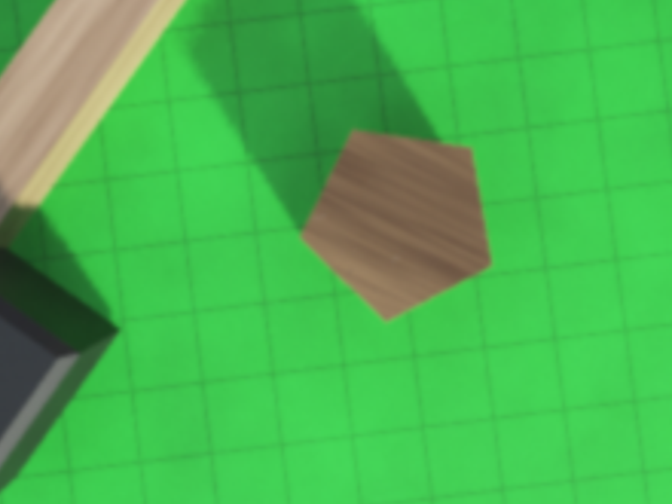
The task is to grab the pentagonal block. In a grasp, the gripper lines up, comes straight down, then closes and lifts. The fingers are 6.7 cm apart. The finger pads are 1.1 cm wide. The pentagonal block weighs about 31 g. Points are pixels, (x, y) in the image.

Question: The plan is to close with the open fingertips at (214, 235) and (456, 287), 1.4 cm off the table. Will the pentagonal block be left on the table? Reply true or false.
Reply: true
